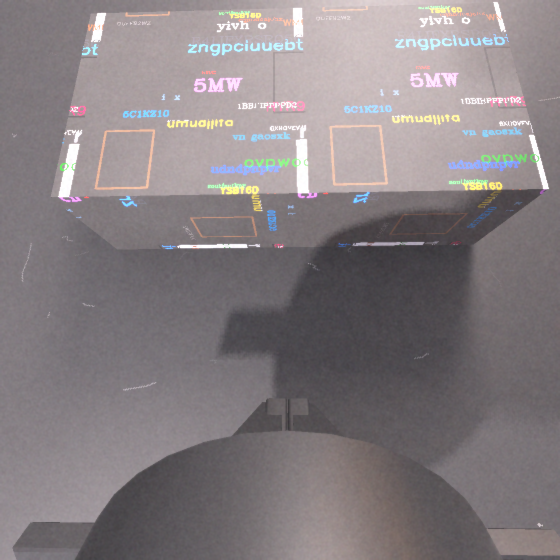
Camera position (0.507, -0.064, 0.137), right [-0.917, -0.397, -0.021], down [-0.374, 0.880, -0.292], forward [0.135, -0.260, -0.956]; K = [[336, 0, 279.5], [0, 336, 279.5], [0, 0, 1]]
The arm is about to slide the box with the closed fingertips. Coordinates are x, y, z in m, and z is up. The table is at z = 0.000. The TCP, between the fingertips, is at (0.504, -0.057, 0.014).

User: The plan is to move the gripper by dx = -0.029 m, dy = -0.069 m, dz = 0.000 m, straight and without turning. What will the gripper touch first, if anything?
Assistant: Nothing

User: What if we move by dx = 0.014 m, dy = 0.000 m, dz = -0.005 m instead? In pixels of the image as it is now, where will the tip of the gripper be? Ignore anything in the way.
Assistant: (251, 388)

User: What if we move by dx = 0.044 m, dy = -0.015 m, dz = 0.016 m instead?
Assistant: (181, 308)

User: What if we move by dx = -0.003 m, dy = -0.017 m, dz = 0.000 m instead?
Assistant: (313, 361)
